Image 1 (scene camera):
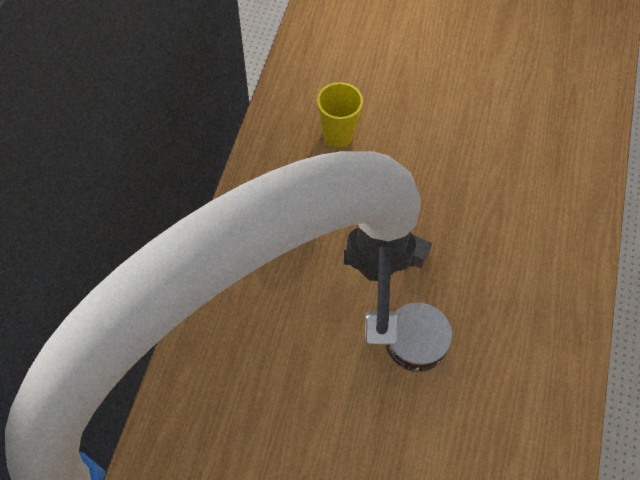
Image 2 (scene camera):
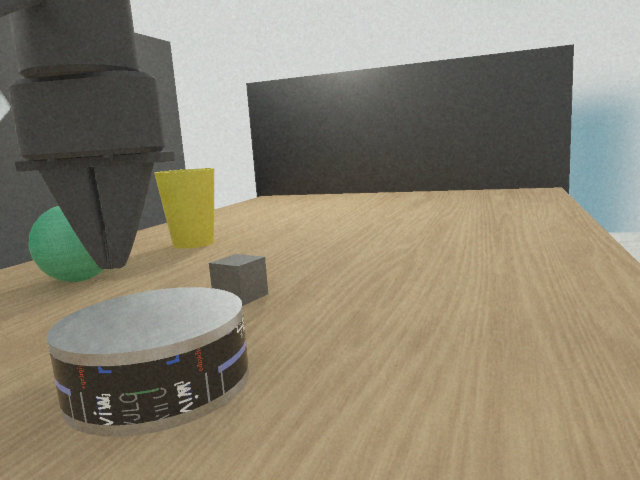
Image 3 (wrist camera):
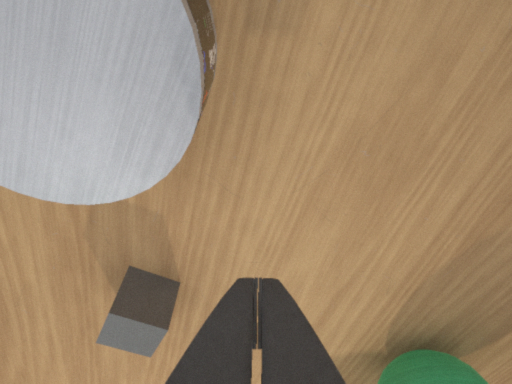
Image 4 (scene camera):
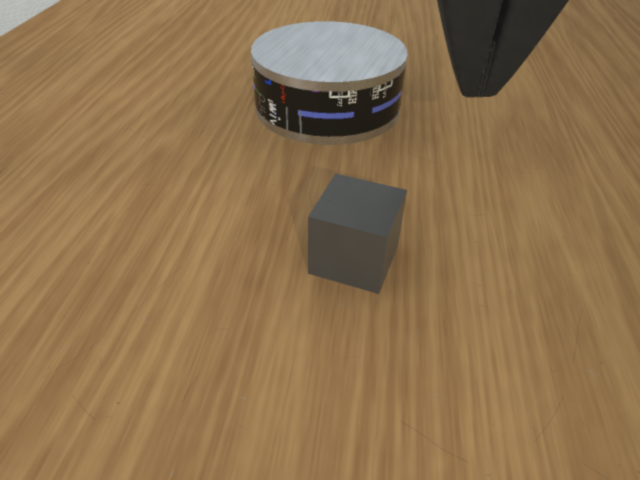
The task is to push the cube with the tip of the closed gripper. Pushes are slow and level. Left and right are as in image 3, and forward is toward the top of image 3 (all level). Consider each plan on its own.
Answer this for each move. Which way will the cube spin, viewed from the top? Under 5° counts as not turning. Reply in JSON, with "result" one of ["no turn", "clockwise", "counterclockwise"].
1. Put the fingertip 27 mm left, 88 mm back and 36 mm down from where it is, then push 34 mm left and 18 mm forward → {"result": "clockwise"}
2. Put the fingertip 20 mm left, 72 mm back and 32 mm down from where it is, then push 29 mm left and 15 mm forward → {"result": "counterclockwise"}
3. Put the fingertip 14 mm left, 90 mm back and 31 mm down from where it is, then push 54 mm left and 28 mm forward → {"result": "clockwise"}
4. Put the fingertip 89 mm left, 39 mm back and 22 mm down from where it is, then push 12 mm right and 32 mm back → {"result": "counterclockwise"}
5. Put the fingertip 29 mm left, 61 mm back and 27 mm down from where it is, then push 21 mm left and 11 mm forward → {"result": "counterclockwise"}
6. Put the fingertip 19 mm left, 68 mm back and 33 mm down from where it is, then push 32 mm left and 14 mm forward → {"result": "counterclockwise"}
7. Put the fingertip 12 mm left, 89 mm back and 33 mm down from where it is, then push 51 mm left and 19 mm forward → {"result": "clockwise"}
